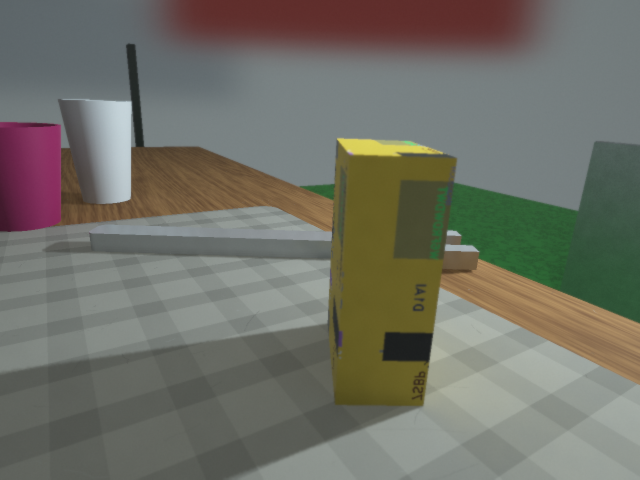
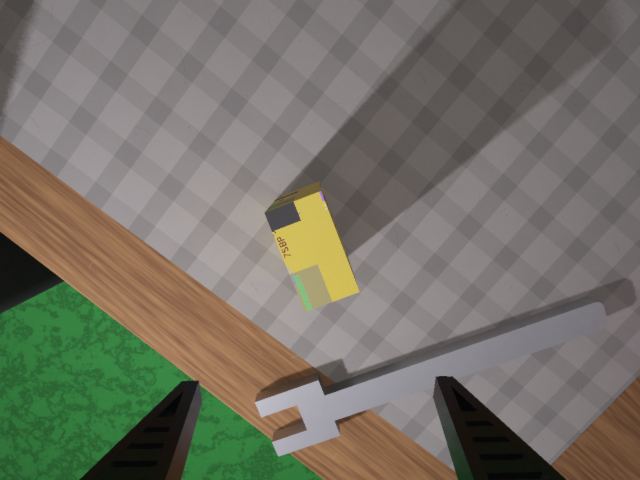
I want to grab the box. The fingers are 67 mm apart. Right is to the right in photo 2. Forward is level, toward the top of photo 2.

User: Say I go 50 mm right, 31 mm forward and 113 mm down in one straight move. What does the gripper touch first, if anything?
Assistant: Nothing
